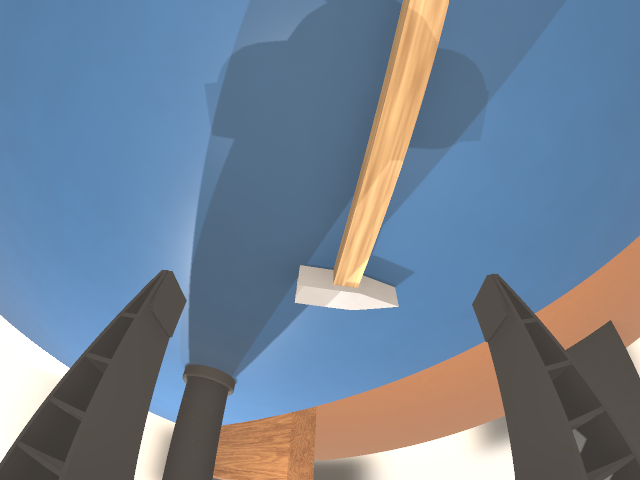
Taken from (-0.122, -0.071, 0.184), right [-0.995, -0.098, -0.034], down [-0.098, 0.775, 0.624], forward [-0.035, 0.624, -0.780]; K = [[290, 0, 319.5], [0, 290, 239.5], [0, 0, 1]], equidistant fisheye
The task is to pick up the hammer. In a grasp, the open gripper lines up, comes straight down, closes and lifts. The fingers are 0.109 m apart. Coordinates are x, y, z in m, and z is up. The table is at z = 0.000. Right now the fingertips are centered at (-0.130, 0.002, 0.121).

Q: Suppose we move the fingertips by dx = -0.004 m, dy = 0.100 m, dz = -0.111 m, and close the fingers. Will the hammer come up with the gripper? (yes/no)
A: yes
